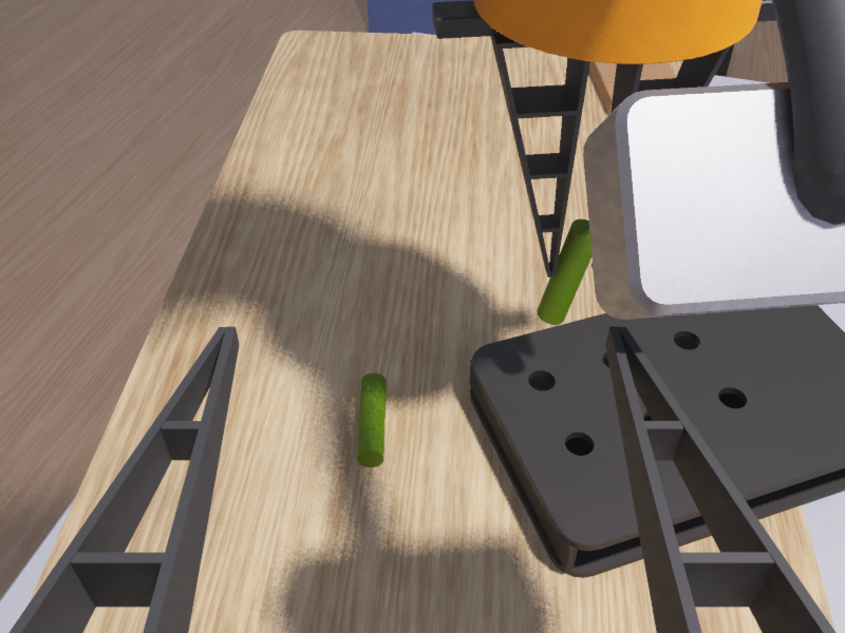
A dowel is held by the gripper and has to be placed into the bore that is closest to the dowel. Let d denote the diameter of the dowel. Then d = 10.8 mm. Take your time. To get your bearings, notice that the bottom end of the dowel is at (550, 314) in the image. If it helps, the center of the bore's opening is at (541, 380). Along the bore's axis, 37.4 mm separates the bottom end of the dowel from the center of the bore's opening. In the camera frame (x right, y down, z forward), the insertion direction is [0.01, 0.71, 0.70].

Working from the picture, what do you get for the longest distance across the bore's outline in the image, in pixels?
27 px
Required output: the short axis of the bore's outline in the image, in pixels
20 px
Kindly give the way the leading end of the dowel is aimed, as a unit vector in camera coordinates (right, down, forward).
[-0.20, 0.72, 0.67]
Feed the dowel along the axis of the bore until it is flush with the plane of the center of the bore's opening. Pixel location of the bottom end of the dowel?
(541, 380)
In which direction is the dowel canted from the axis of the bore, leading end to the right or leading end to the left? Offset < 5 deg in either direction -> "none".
Left
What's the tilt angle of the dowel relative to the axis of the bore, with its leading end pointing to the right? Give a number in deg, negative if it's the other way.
-11
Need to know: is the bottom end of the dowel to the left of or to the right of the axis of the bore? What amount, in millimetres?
0 mm
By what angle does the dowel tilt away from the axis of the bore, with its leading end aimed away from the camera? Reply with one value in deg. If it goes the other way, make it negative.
-4
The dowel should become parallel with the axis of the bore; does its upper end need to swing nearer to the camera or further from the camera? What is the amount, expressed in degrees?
Nearer, 4 deg
